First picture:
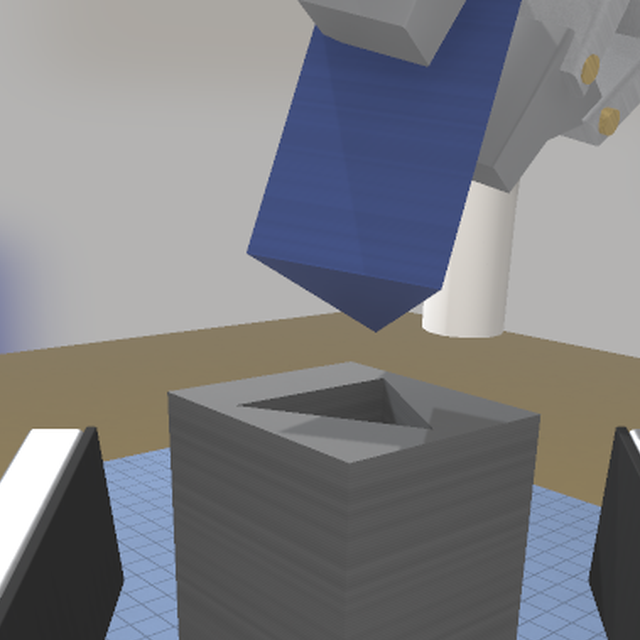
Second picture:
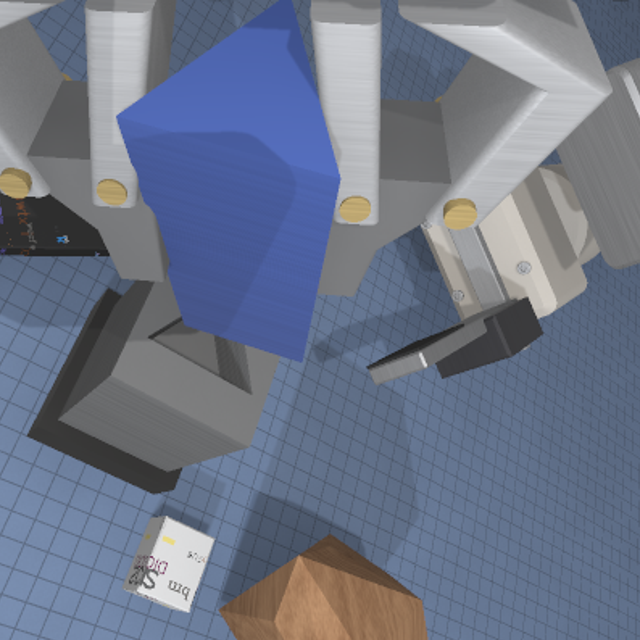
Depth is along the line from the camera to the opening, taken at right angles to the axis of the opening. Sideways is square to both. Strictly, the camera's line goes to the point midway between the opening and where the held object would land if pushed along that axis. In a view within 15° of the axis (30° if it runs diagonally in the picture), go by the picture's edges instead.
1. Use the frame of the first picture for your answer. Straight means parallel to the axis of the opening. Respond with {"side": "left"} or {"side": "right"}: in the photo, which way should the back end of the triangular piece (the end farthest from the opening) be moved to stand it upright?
{"side": "left"}
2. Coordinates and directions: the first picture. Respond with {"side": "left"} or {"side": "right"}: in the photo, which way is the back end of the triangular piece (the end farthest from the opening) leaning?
{"side": "right"}
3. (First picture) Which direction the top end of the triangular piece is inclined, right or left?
It is inclined to the right.
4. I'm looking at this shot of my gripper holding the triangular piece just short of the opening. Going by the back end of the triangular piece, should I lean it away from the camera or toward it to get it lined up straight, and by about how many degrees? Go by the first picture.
Toward the camera, 27°
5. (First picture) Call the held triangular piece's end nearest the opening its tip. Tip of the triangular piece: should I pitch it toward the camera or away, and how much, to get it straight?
Away, 27°
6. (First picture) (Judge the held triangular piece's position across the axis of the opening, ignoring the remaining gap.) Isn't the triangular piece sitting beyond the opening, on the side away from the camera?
No
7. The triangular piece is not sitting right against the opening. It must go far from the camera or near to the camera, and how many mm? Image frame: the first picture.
Far from the camera, by 2.8 mm.
